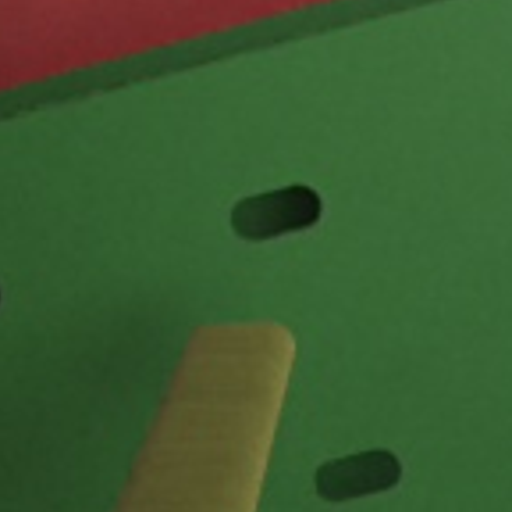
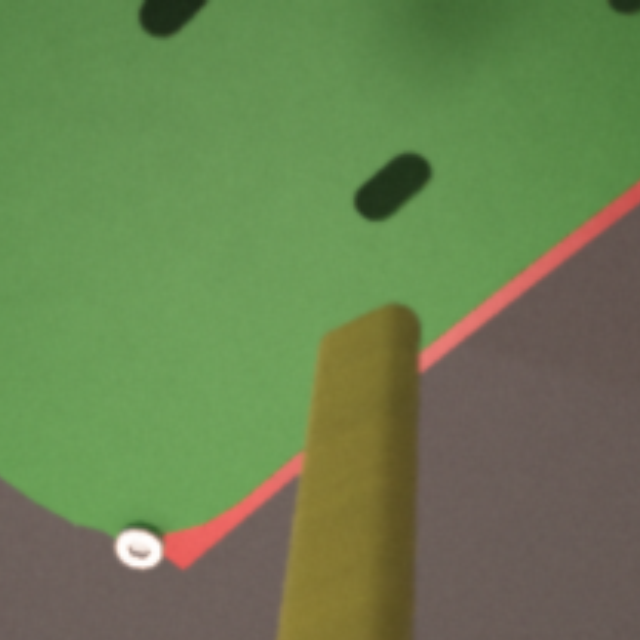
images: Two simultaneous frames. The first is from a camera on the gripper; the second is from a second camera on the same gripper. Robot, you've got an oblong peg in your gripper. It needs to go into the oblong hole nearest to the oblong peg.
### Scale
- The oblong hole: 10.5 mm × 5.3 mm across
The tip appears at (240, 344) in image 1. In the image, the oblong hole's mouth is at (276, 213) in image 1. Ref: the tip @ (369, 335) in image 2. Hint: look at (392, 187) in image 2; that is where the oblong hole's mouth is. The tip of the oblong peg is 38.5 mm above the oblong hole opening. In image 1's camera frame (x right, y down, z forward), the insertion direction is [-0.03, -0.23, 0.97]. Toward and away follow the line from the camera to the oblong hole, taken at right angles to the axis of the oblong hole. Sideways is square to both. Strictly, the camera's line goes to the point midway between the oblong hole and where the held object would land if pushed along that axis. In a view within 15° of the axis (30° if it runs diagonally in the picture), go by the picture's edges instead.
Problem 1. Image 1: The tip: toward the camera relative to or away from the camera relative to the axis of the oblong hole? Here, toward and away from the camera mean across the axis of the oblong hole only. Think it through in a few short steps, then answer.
Image 1: tip at (240, 344), oblong hole at (276, 213)
Image 2: tip at (369, 335), oblong hole at (392, 187)
Let g be the gap along the axis, d the offset away from image 1's camera, and s the offset to the right in image 1
s ≈ 1.0 mm
In image 1 it looks 12.2 mm out along the axis: 0.29 g + 0.96 d - 0.01 s = 12.2
In image 2 it looks 13.8 mm out along the axis: 0.38 g - 0.9 d + 0.2 s = 13.8
Solving: g = 38.4 mm, d = 1.1 mm
=> Away

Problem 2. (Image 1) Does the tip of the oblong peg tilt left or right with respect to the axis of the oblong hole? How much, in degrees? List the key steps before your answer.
Tip at (240, 344)
30 mm back along its center line: (193, 482)
If it were straight, that would be at (193, 482)
The difference has a component of 0.0 px left
At about 13.47 px/mm, that's 0.0 / 13.47 = 0.0 mm
Its rear end leans asin(0.0 / 30) = 0° that way
=> 0°

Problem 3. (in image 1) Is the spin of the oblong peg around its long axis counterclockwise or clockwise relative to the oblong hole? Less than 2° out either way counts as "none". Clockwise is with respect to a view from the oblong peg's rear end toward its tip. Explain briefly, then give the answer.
Across its tip, its midline runs from (191, 344) to (289, 344)
Matched to the oblong hole, that would run from (193, 356) to (287, 331)
So it's rolled about 15° clockwise
=> Clockwise
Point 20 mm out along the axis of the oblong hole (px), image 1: (256, 267)
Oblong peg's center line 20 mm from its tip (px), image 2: (359, 455)
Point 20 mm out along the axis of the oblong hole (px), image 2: (388, 260)
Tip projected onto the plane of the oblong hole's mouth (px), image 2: (382, 178)
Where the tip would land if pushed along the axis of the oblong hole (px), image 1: (280, 226)
